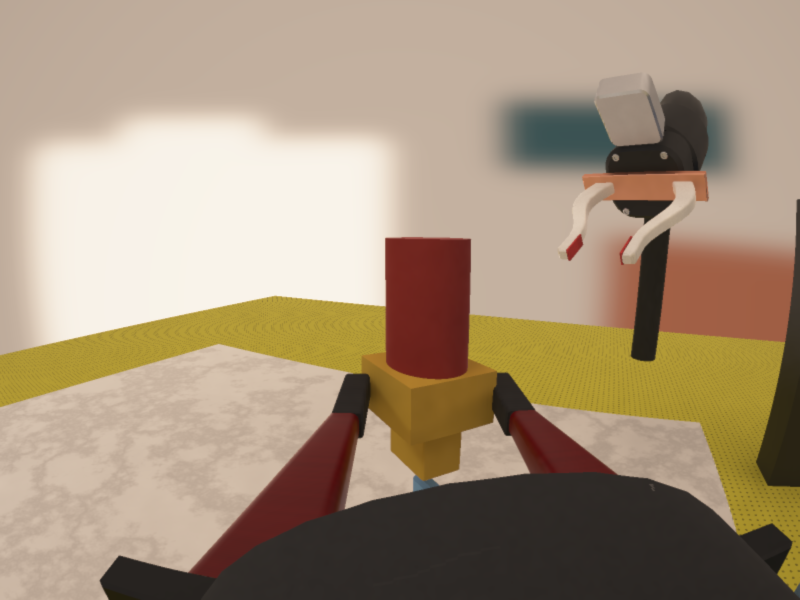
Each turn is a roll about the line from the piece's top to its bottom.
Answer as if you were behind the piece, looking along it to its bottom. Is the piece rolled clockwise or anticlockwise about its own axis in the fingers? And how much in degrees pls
anticlockwise, 27 degrees

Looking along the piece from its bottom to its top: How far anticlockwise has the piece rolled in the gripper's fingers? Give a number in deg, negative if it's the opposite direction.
-27

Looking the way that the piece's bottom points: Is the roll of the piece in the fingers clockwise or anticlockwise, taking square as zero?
anticlockwise
